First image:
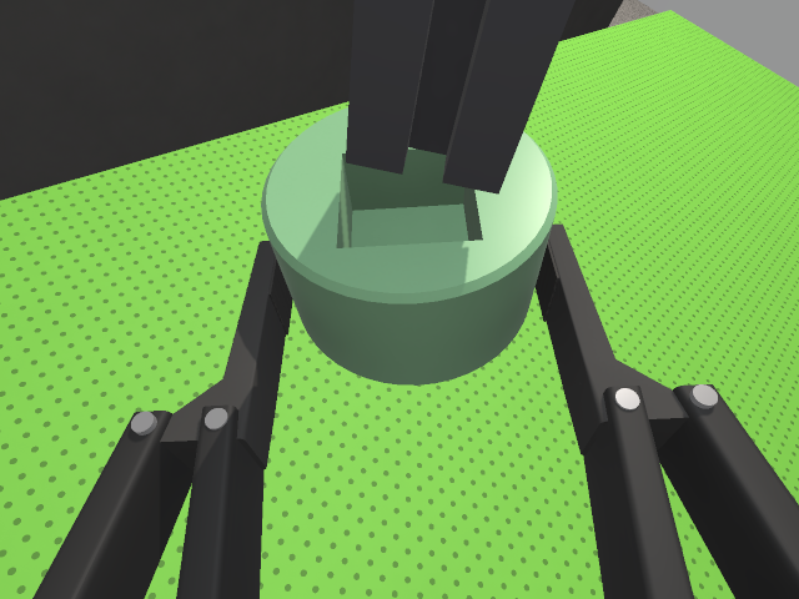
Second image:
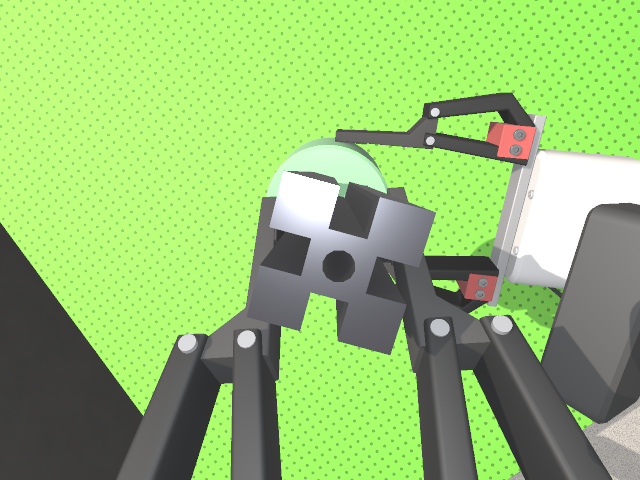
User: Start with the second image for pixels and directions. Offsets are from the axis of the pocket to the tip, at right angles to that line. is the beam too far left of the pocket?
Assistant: yes
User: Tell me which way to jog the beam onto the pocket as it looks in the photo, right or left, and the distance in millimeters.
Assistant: Right, 1.5 millimeters
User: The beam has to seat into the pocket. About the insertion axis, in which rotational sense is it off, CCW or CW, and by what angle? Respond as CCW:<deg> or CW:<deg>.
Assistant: CW:10
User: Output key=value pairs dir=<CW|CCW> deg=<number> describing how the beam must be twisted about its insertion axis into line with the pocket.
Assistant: dir=CCW deg=10
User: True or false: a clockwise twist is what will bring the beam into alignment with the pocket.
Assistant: False
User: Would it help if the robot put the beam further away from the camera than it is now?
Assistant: Yes
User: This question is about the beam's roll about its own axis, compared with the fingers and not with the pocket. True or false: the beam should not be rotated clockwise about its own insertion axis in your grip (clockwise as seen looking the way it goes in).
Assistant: True
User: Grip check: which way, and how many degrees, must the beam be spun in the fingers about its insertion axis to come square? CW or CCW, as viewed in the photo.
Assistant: CCW 19°
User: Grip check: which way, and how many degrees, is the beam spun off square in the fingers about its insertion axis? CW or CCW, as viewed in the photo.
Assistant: CW 19°
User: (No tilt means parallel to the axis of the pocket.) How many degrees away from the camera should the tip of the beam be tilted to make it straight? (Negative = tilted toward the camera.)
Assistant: -11°
